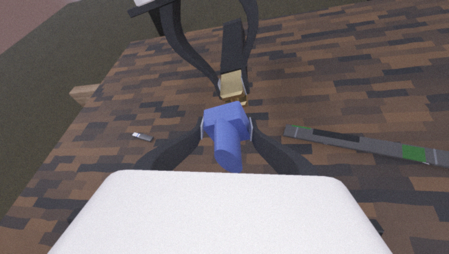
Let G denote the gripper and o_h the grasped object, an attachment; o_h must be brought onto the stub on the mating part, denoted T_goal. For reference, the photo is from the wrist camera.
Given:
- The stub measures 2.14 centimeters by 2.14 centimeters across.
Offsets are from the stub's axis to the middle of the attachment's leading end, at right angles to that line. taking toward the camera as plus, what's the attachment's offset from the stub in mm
+10.9 mm

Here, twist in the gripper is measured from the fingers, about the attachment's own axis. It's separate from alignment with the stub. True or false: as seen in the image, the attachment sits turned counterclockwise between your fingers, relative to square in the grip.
True

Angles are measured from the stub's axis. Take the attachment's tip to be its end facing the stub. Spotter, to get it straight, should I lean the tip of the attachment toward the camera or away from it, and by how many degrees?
Away from the camera, 3°

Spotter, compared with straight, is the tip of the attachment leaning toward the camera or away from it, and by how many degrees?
Toward the camera, 3°

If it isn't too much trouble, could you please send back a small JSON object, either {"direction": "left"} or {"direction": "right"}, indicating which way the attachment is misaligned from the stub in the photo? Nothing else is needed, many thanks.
{"direction": "left"}

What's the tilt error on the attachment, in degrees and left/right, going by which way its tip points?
3° left

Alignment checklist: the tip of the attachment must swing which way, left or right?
right
